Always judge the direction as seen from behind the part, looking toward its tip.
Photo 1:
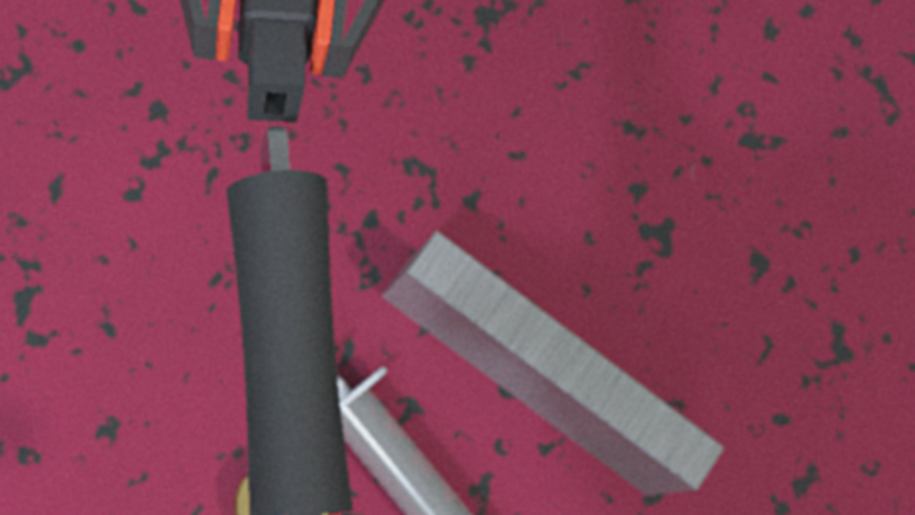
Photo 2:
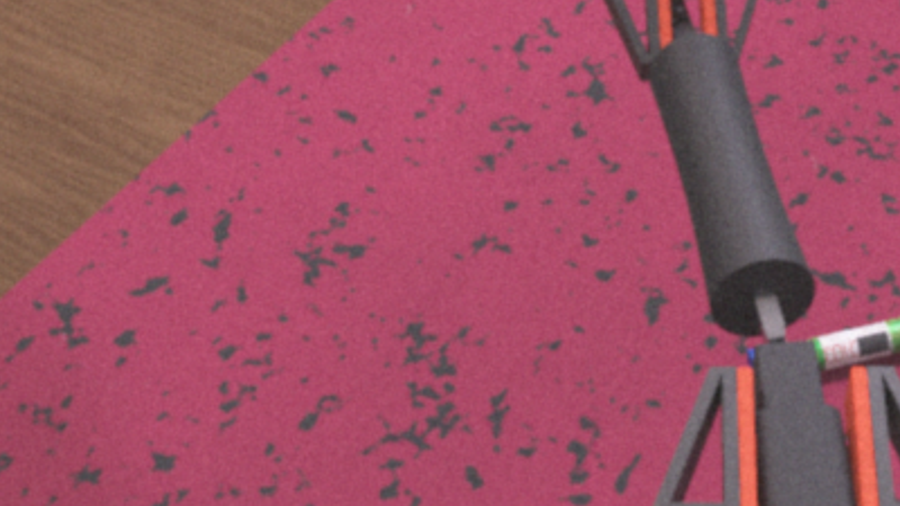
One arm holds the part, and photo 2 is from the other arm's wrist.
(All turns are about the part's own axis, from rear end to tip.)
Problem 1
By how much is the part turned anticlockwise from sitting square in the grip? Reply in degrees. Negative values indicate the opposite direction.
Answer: -8
